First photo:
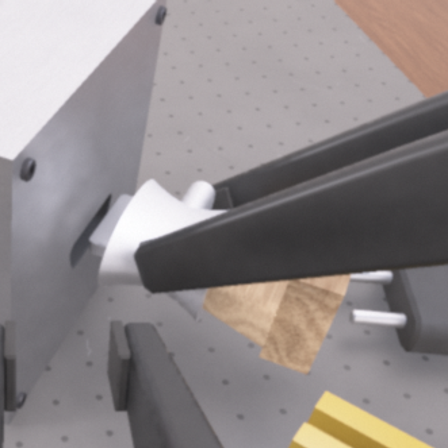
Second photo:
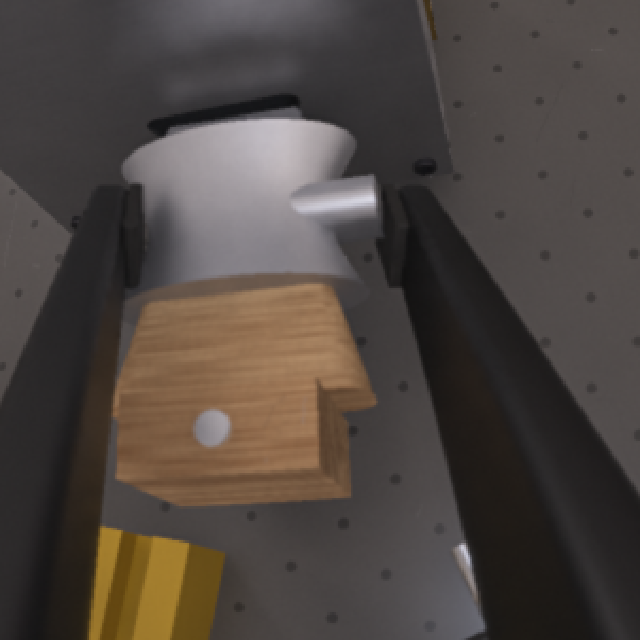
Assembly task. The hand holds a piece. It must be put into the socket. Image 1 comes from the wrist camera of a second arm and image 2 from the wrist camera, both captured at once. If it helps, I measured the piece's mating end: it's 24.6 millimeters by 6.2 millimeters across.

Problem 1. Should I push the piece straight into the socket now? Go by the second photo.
Not yet. Roll the piece 2° counterclockwise, as seen from its back end. Shift the piece 1.7 mm left and 3.1 mm farther from the camera. Then slide it straight in.
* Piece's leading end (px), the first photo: (104, 224)
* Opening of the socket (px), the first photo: (90, 232)
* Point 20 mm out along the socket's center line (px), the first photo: (157, 255)
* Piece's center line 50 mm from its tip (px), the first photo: (282, 283)
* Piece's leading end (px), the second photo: (236, 126)
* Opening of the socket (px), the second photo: (226, 121)
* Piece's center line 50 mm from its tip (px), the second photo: (240, 401)
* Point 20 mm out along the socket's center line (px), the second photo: (227, 219)
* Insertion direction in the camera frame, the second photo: [0.00, -0.88, 0.47]
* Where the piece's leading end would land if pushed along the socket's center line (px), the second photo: (236, 112)
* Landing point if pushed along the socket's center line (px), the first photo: (95, 220)
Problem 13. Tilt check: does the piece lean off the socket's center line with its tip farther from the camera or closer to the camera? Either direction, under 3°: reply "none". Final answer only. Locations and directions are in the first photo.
none
